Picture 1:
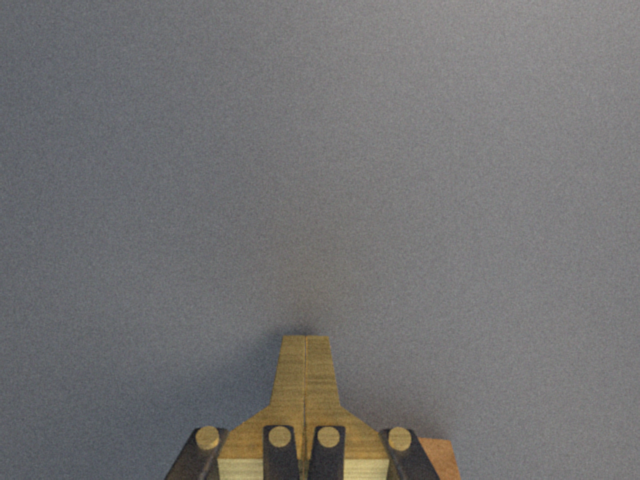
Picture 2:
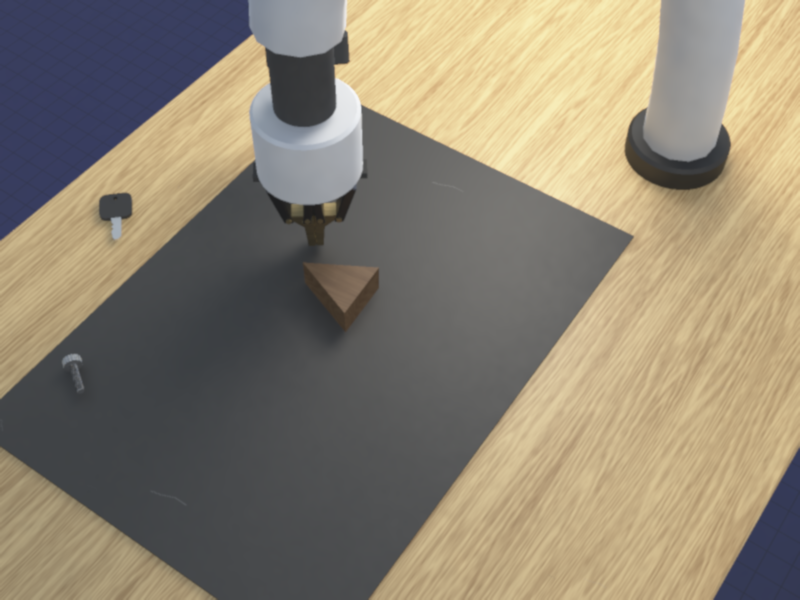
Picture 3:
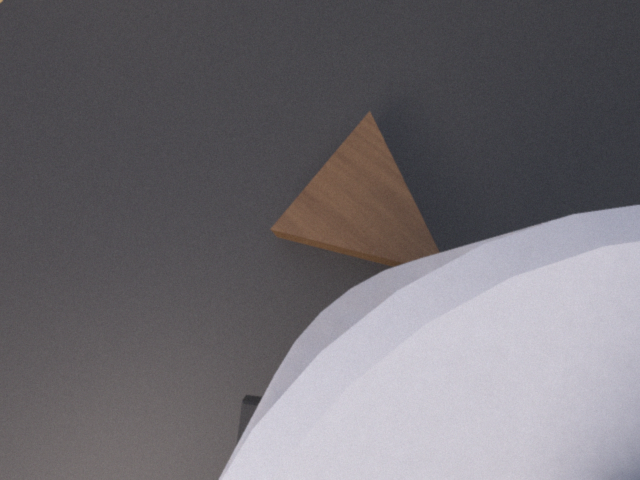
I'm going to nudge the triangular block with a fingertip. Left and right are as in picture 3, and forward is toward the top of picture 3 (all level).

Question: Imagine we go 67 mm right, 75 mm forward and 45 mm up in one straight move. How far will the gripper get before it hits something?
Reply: All the way
